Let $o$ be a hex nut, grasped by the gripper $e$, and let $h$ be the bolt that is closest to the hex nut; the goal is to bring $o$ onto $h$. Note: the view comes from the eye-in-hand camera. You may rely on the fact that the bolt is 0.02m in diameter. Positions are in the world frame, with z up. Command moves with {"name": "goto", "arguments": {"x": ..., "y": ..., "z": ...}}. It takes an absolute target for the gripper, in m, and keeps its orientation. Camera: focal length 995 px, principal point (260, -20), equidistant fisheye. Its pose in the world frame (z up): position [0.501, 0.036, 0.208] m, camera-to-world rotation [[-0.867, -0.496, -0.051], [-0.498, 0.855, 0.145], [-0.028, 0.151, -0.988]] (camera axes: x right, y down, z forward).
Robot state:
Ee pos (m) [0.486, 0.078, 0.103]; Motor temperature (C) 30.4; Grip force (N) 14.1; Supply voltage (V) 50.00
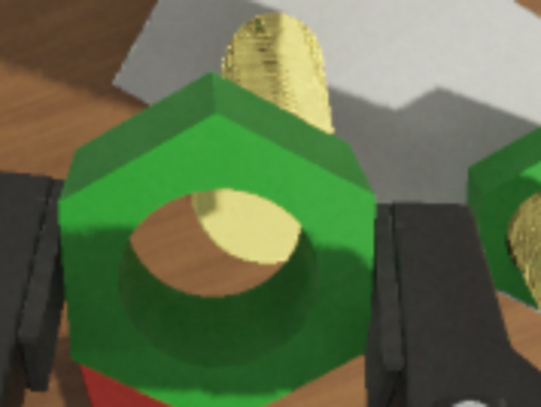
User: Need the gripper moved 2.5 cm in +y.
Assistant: {"name": "goto", "arguments": {"x": 0.486, "y": 0.103, "z": 0.103}}
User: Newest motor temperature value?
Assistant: 30.4 C
